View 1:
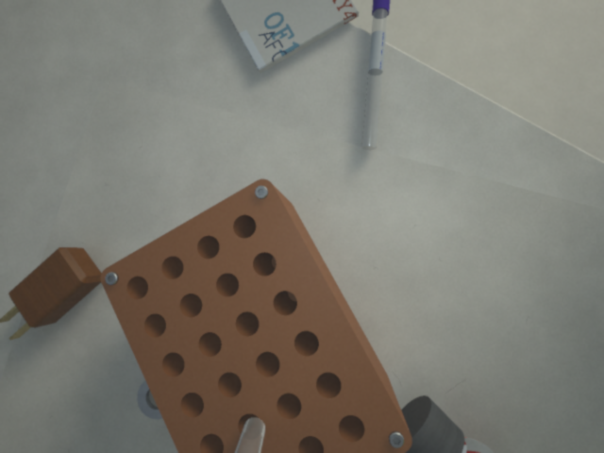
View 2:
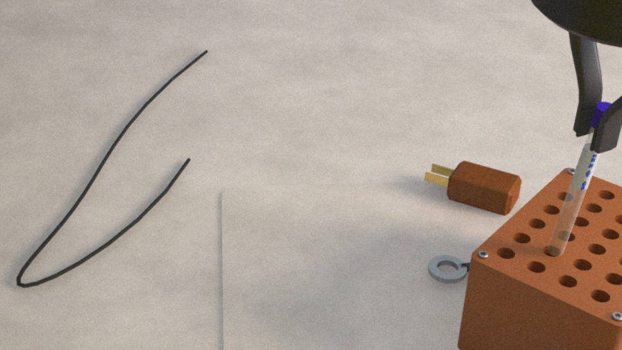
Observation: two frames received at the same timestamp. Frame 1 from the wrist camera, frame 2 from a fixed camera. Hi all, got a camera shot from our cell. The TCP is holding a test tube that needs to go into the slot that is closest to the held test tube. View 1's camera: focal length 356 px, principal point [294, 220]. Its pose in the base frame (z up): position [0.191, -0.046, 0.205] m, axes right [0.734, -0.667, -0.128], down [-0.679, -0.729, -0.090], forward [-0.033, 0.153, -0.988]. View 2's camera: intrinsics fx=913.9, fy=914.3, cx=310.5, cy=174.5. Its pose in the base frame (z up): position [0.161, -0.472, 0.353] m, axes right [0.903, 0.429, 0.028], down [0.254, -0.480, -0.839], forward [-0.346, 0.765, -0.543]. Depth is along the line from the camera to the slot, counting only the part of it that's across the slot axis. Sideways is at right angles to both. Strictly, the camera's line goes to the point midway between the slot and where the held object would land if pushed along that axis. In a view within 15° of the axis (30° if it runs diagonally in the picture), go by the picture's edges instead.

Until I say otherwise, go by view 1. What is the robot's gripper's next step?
Swing the test tube's back end 5° left and 5° away from the camera, pivoting on its tip. Shift the test tube 1.8 mm left and 1.3 mm away from the camera. Then slide it straight in.

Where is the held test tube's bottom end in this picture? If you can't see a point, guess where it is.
[254, 427]

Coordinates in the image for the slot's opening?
[250, 426]

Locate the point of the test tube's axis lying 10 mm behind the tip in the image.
[251, 440]

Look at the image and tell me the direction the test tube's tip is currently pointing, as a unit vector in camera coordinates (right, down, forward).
[0.02, 0.13, 0.99]

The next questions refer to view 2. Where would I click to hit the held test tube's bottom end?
[554, 251]

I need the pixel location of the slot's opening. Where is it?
[551, 251]

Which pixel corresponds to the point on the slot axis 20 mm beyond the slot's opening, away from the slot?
[558, 220]

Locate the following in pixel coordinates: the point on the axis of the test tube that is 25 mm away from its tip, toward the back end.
[568, 215]

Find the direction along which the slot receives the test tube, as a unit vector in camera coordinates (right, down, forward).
[-0.03, 0.84, 0.54]

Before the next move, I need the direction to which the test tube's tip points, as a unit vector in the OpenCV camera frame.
[-0.10, 0.78, 0.61]

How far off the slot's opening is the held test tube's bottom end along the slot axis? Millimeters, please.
1.2 mm

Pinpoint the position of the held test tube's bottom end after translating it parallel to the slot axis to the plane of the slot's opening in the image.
[554, 253]

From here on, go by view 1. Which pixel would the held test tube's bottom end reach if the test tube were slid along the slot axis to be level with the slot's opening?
[255, 426]

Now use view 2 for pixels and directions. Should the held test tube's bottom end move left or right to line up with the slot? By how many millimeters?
1.7 mm left

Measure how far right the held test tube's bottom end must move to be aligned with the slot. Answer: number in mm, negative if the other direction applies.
-1.7

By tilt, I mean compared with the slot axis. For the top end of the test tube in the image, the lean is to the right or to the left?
right

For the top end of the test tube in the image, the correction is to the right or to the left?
left
